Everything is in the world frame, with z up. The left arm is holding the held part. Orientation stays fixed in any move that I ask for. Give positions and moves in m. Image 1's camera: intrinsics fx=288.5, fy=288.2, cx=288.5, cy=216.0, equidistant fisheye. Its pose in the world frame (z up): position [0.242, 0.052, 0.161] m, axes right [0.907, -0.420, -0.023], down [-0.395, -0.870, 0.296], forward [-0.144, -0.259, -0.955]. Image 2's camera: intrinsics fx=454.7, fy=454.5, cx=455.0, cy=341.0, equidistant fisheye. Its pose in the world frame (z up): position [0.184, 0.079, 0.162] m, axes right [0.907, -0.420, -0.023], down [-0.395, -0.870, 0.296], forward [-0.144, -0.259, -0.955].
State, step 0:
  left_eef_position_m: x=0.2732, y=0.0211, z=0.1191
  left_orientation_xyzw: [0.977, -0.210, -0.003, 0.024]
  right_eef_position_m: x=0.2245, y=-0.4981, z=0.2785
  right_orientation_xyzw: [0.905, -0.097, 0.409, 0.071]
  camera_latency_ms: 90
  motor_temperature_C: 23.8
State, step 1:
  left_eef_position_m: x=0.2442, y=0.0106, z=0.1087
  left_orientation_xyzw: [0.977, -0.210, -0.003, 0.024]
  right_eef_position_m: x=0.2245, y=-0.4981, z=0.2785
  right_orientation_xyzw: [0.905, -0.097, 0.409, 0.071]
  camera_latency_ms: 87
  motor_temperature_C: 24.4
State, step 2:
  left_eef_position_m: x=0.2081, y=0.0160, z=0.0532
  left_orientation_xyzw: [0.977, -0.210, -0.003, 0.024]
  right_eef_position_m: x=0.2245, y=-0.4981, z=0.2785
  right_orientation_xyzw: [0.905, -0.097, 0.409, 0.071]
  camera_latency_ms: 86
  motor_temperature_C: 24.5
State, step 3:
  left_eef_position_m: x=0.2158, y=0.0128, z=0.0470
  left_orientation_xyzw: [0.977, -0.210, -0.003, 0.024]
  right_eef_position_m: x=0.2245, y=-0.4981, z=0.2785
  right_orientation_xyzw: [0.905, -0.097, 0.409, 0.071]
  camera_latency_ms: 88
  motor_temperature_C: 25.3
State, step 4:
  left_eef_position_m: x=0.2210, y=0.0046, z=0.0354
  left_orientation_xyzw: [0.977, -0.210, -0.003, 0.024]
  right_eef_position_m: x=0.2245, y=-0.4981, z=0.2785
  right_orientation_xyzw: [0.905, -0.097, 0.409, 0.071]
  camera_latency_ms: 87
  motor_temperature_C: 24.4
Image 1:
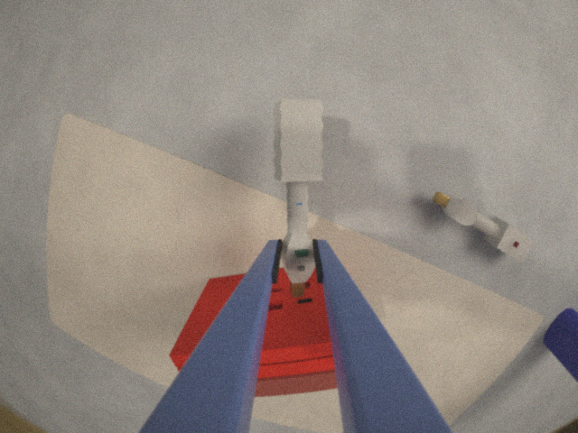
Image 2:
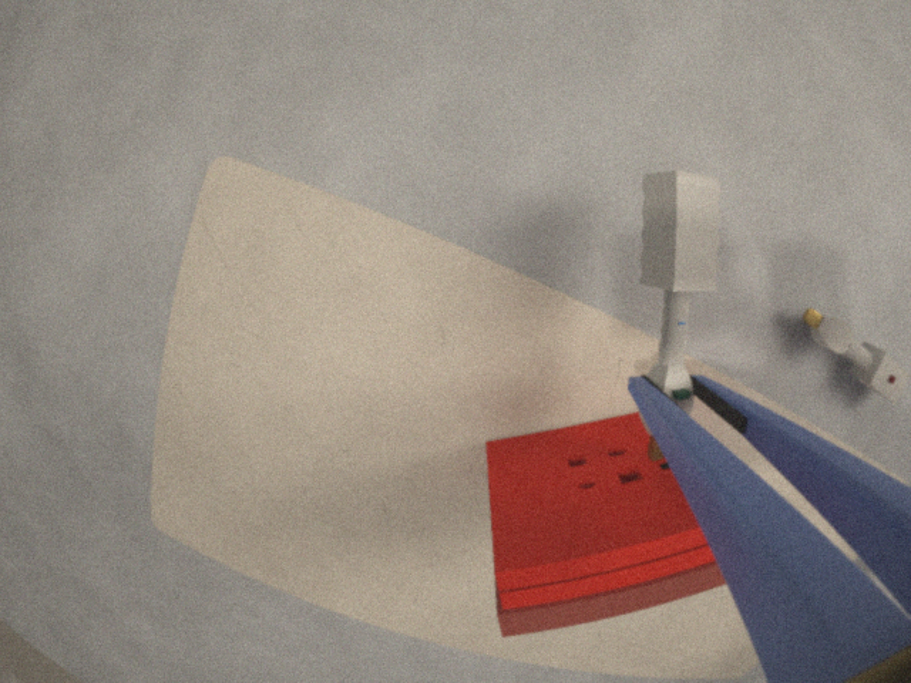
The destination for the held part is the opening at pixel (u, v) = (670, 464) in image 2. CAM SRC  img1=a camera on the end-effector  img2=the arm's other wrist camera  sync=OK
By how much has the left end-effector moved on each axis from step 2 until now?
x=0.0129, y=-0.0114, z=-0.0178

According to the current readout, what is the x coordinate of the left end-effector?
0.2210

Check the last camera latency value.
87 ms

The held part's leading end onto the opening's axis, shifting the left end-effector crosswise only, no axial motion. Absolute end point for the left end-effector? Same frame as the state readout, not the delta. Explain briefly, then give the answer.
Now at x=0.2210, y=0.0046, z=0.0354
Move by x=0.0035, y=-0.0008, z=0.0044
x: 0.2210 + 0.0035 = 0.2245
y: 0.0046 - 0.0008 = 0.0038
z: 0.0354 + 0.0044 = 0.0398
Answer: x=0.2245, y=0.0038, z=0.0398
